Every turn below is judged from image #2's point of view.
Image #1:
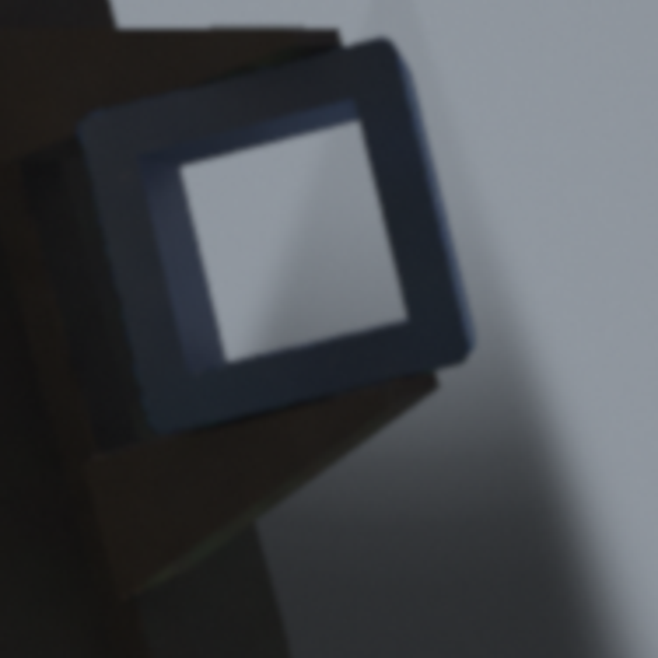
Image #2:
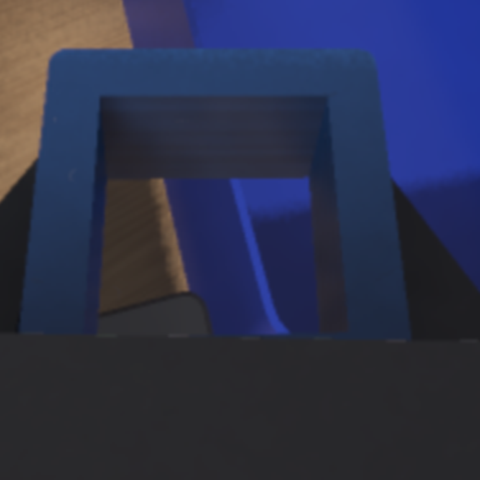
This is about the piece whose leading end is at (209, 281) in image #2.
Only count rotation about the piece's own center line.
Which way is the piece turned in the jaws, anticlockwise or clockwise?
anticlockwise
